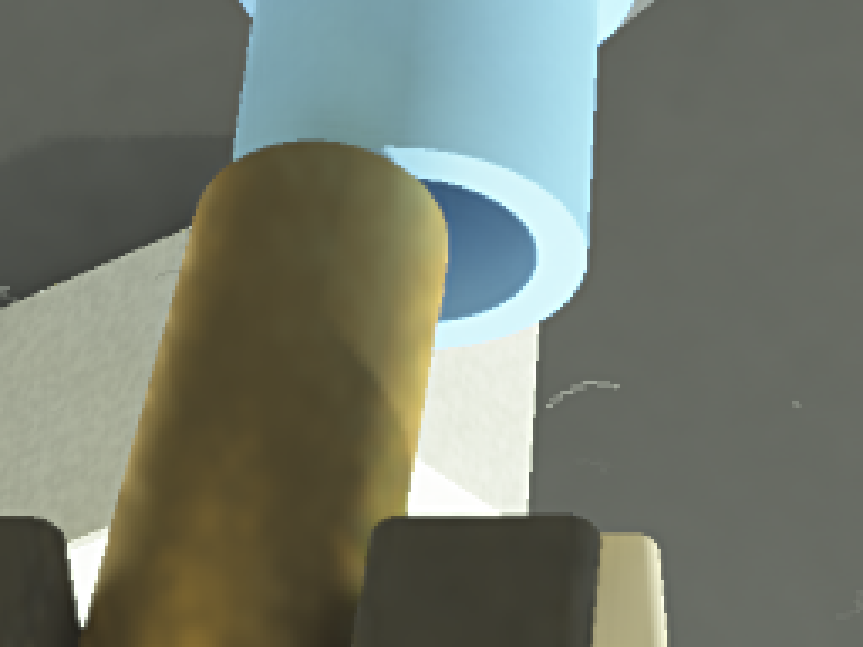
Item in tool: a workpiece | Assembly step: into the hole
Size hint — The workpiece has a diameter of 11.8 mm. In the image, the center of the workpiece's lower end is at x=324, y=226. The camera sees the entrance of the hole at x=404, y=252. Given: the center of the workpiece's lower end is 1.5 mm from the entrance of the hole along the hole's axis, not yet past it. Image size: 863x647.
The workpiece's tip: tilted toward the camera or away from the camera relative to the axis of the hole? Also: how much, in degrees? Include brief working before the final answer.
If it were straight, the workpiece would be seen about 57° from end-on
It's seen about 42° from end-on
Its tail end leans 57 - 42 = 15° toward the camera, so its tip points away from the camera
Answer: Away, 15 degrees
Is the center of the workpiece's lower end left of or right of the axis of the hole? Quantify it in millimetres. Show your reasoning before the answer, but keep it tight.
Tip at x=324, y=226, hole at x=404, y=252
Gap along the axis ≈ 1.5 mm
Pushed straight in, it lands at x=327, y=199
Its miss has a component of 82.5 px left
Scale that way ≈ 21.34 px/mm
Offset = 82.5 / 21.34 = 3.9 mm
Answer: Left, 3.9 mm
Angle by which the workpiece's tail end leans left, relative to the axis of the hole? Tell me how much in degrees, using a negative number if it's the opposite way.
3
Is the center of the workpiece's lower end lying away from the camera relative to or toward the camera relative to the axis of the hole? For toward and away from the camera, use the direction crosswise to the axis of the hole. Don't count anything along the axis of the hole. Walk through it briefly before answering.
Tip at x=324, y=226, hole at x=404, y=252
Gap along the axis ≈ 1.5 mm
Pushed straight in, it lands at x=327, y=199
Its miss has a component of 47.1 px toward the camera
Scale that way ≈ 11.8 px/mm
Offset = 47.1 / 11.8 = 4.0 mm
Answer: Toward
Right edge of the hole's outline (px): x=537, y=263
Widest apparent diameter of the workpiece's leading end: 214 px
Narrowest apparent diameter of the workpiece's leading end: 162 px
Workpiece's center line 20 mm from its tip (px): x=254, y=552
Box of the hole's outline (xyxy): [271, 176, 537, 323]
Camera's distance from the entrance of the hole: 15.2 cm
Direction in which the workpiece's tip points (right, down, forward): [-0.01, -0.50, 0.87]
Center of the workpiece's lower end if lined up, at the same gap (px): x=402, y=279
